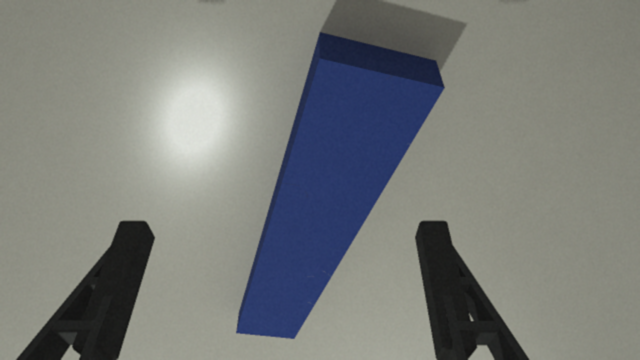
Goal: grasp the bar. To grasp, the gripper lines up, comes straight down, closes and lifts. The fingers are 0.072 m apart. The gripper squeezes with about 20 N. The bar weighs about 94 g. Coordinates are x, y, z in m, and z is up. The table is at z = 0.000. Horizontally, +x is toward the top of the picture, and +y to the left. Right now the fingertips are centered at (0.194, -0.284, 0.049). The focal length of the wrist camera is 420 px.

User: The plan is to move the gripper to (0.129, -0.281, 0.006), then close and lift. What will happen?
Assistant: It's held firmly, and lifts cleanly.

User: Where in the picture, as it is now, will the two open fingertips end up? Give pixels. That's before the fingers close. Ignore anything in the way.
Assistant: (212, 231) and (371, 231)

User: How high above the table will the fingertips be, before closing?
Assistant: 0.006 m

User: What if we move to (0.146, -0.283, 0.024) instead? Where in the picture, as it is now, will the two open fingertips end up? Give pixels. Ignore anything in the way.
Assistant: (200, 246) and (382, 246)

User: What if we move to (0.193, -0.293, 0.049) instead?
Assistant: (186, 230) and (450, 230)

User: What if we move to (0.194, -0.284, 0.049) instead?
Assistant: (152, 229) and (416, 229)
